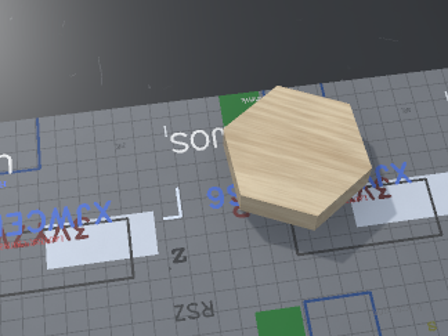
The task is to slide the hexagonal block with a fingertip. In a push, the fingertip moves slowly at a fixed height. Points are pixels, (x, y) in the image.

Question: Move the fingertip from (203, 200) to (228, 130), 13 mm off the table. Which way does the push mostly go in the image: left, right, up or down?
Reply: up

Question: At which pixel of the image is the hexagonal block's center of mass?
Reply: (295, 156)

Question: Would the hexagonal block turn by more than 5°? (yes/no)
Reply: yes
